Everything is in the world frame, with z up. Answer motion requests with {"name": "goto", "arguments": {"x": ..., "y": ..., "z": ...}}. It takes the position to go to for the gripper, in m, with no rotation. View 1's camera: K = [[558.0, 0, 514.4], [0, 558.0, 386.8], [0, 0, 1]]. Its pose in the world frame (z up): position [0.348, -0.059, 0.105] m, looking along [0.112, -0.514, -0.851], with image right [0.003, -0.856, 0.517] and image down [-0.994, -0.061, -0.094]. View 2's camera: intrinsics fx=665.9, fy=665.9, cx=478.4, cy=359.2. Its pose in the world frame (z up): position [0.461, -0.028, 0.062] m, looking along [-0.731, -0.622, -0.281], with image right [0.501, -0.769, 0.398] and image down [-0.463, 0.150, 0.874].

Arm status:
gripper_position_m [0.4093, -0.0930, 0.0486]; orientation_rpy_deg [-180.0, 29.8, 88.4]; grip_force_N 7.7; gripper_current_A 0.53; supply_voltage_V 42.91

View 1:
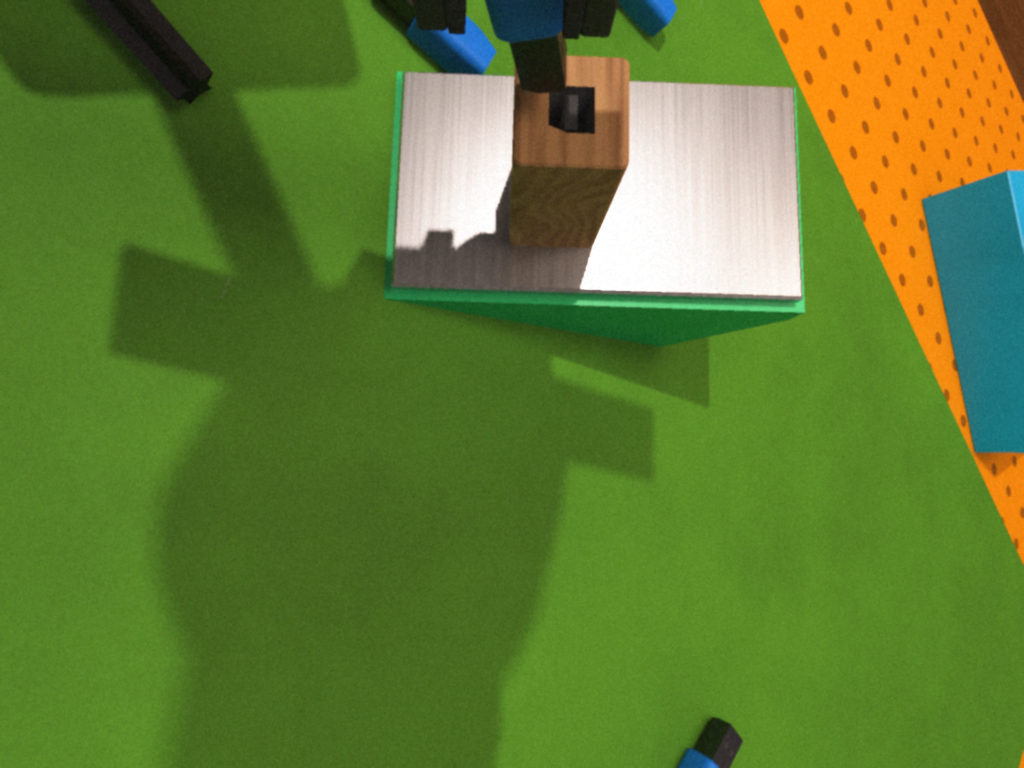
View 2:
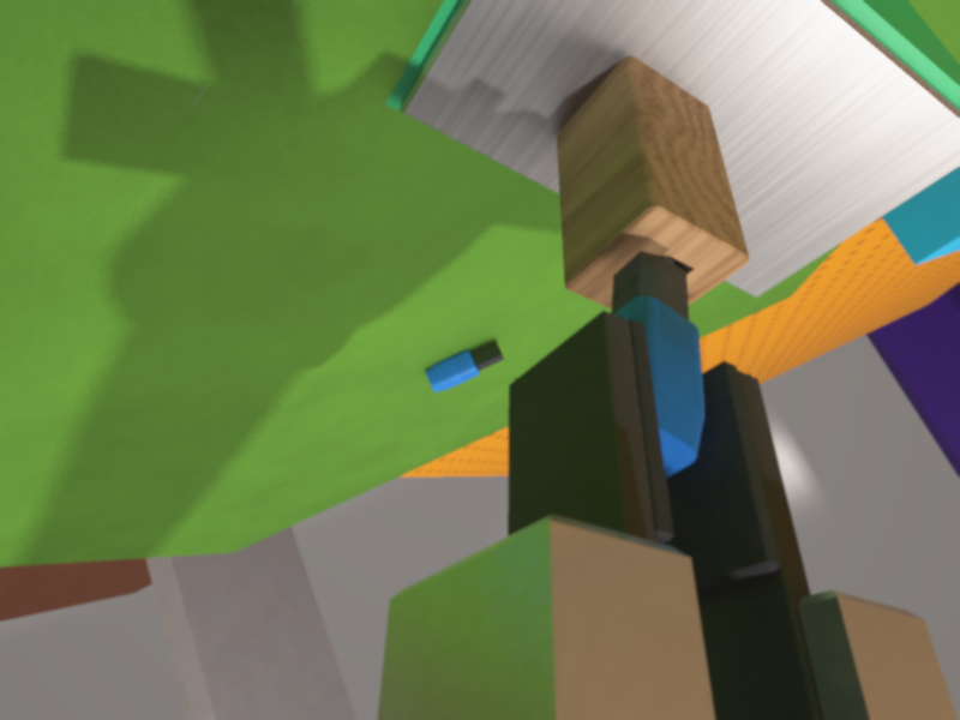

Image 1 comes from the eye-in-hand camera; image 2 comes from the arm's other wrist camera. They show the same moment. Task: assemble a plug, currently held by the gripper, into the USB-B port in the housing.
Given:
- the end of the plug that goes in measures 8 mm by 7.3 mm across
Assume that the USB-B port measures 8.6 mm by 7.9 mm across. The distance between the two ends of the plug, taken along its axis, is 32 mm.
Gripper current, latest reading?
0.53 A
